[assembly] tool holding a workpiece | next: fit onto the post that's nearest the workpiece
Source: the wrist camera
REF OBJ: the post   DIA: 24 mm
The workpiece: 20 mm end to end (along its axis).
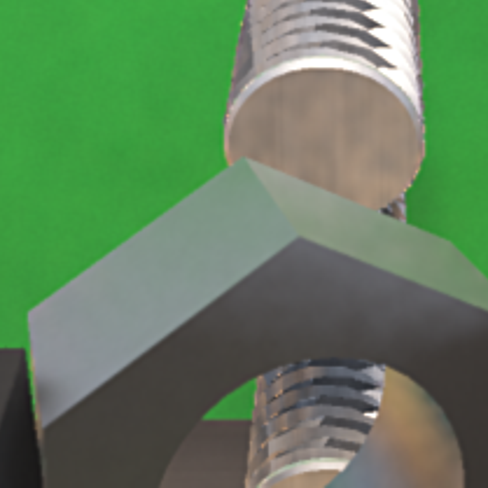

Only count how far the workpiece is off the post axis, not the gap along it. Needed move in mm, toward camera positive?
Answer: 2.2 mm
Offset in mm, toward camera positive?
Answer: -2.2 mm
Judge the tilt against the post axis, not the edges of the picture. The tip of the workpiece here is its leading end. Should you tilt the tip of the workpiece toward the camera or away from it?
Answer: toward
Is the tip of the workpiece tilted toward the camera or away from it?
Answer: away
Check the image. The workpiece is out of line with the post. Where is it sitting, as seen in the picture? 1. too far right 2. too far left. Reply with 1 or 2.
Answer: 2
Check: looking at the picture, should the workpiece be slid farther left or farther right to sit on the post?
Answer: Farther right
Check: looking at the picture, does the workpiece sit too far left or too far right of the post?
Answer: Too far left
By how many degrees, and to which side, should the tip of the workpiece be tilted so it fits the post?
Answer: 15.9° to the right
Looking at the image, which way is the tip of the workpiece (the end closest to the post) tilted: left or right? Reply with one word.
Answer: left
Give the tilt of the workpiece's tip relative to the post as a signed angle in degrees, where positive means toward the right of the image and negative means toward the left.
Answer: -15.9°
